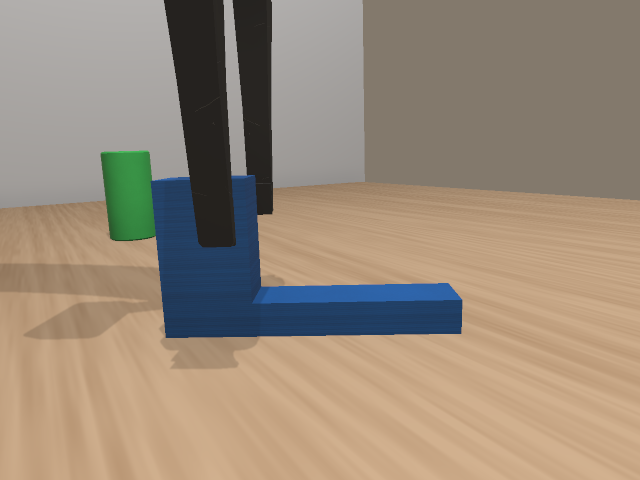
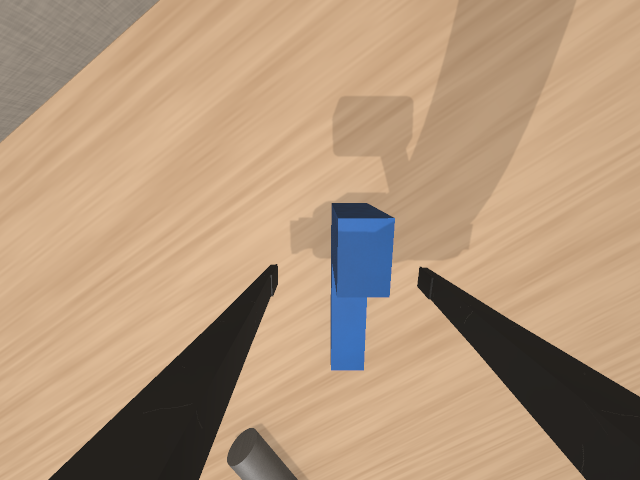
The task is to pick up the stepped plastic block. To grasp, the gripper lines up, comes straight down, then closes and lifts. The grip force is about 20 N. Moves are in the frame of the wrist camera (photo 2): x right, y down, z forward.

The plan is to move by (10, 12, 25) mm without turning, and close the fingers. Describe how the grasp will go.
The fingers miss it, and close on air.

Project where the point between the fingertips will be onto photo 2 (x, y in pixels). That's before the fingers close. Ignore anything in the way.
(358, 288)

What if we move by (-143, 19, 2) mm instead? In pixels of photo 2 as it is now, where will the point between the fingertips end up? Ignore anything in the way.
(98, 308)

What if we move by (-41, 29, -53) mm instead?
(247, 378)
